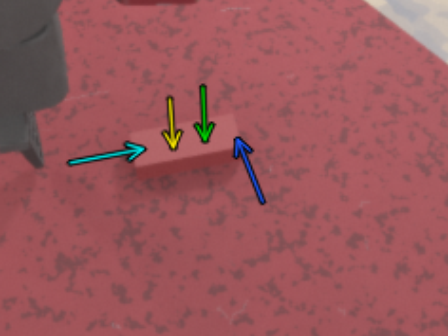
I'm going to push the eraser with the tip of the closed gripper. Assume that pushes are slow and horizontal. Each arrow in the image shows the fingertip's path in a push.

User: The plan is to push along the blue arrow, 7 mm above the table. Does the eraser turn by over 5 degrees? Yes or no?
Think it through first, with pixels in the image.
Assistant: The push goes from (262, 202) to (237, 139).
In the image, it goes mostly up.
The center of mass is at (186, 146).
The push's line passes right of the center of mass.
Pushing up, right of the center of mass, turns it counterclockwise.
Answer: Yes
